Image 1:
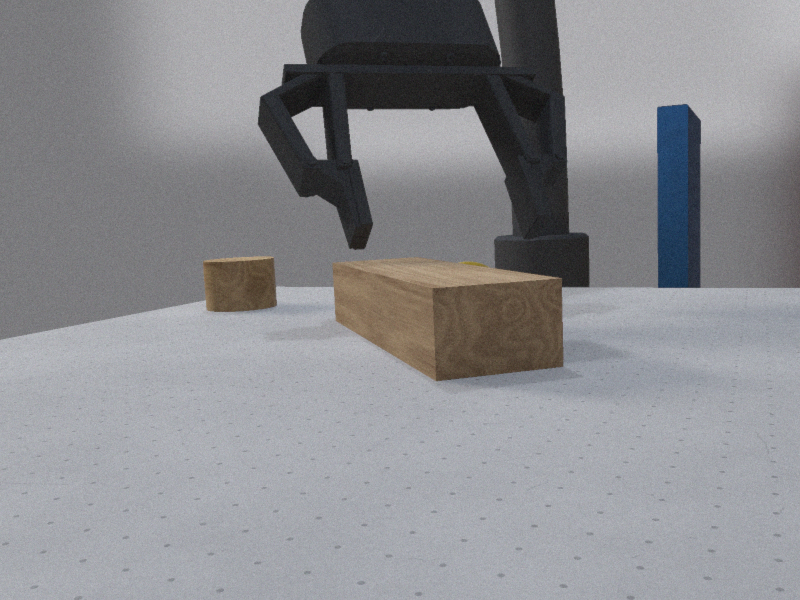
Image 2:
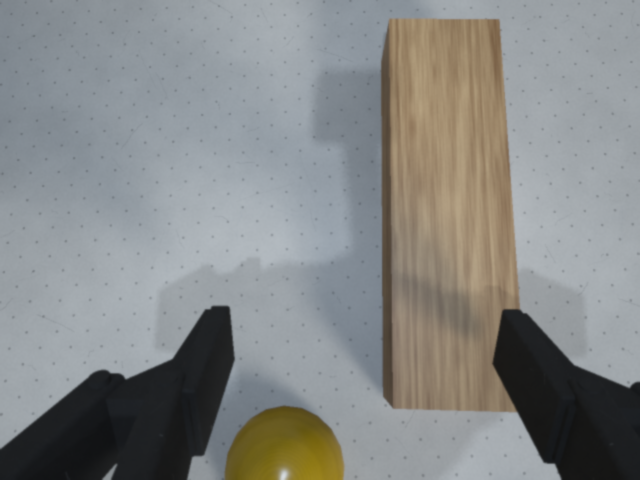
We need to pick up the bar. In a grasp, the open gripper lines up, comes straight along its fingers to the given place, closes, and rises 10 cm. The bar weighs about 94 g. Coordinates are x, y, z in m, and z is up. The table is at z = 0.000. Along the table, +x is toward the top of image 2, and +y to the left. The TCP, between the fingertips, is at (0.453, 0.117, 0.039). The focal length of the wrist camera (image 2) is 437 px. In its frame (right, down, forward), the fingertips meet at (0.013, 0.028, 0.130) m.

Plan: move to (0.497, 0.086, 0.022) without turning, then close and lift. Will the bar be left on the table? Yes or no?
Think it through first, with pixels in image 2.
Open fingertips: (335, 206) and (557, 208)
Their height above the table: 0.022 m
Way in: clear.
The fingers overlap it by 0.012 m from their tips.
Width at the pads: 0.040 m
Once gripped, the pads press on it head-on.
Weight: about 94 g
Center of mass: (441, 206)
The pads can hold that.
Answer: No

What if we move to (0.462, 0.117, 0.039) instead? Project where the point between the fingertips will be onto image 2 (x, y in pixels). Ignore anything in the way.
(363, 305)

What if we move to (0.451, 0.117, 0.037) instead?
(363, 343)

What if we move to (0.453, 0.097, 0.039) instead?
(432, 335)

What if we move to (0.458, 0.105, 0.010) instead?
(391, 322)

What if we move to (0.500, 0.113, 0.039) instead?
(373, 184)

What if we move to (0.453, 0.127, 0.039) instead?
(328, 335)

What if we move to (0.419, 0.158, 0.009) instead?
(241, 433)
